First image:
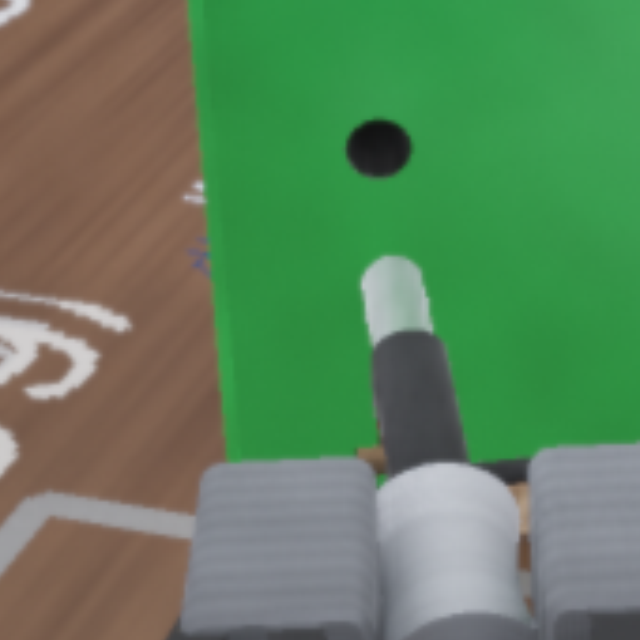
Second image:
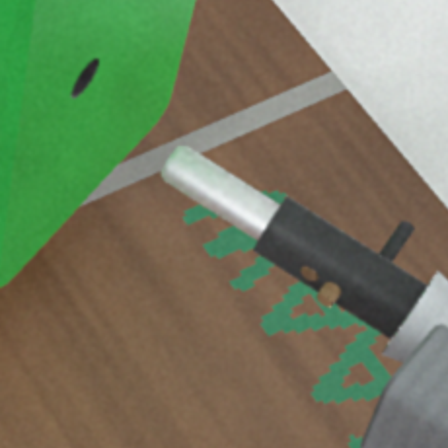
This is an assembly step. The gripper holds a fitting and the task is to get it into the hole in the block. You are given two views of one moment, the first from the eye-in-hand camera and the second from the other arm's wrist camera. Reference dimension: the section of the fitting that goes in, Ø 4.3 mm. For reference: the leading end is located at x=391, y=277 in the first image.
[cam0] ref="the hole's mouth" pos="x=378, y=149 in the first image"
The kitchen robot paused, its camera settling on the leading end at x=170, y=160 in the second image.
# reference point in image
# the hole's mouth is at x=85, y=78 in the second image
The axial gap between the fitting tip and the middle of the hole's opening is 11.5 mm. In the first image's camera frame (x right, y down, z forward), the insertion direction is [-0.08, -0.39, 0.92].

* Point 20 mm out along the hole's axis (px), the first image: x=391, y=278
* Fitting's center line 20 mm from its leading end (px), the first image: x=422, y=446
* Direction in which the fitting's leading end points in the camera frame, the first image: [-0.14, -0.45, 0.88]
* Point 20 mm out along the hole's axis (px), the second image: x=245, y=180
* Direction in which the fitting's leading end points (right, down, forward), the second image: [-0.79, -0.54, 0.28]
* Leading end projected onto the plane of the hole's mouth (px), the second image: x=81, y=102
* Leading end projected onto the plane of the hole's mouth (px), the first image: x=384, y=203

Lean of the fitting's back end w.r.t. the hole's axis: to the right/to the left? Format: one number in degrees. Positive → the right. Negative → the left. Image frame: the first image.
+3

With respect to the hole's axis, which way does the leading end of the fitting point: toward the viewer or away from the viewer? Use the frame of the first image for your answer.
Toward

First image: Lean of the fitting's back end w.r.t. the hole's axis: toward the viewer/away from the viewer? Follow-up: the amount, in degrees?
4° away

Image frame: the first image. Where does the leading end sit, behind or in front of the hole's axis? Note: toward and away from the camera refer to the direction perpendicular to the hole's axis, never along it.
Behind

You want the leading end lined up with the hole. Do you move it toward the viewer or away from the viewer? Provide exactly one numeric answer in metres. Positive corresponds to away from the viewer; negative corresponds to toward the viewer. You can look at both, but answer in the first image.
-0.0046

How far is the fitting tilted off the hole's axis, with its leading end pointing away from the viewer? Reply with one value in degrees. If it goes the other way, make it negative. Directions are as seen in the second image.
-5

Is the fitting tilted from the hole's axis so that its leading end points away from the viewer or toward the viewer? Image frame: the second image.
Toward

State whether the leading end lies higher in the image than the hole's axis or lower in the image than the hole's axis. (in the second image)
Lower

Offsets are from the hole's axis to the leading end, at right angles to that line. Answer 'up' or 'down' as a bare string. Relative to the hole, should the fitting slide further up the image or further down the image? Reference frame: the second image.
up
